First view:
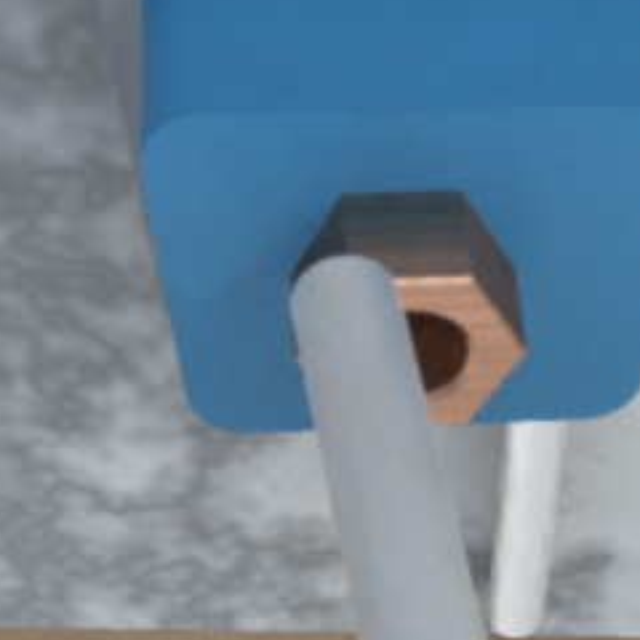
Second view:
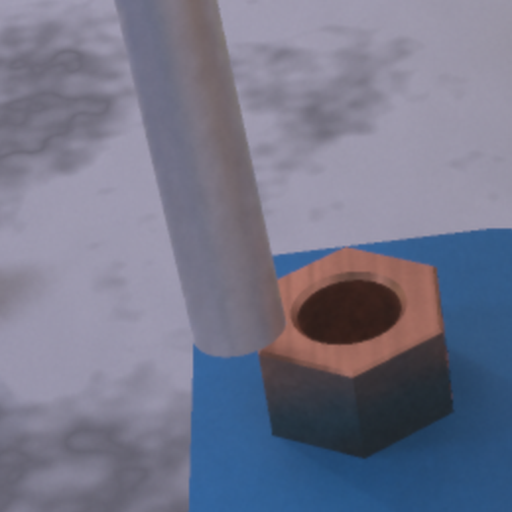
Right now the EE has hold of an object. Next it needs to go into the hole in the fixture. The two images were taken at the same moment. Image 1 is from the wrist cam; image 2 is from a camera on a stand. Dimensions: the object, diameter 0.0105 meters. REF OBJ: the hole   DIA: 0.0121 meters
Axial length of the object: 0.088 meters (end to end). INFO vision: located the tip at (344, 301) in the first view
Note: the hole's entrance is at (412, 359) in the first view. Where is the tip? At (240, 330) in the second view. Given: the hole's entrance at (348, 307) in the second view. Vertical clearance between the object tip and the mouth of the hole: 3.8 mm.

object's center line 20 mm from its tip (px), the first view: (380, 455)
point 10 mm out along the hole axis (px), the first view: (419, 433)
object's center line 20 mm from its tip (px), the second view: (205, 176)
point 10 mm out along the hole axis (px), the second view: (338, 238)
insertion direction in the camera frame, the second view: [0.07, 0.85, 0.53]
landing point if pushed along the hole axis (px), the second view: (244, 356)
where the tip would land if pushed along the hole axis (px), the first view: (342, 271)
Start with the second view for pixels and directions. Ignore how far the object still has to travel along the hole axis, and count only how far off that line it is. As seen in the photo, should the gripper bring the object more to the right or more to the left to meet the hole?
It should bring it more to the right.
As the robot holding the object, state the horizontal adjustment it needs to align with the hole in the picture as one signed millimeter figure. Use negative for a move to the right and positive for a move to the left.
-12.5 mm
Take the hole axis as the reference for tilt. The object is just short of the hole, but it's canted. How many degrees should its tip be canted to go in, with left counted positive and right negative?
+2°
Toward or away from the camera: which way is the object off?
Toward the camera
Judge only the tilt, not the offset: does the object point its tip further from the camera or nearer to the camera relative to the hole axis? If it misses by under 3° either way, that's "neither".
nearer
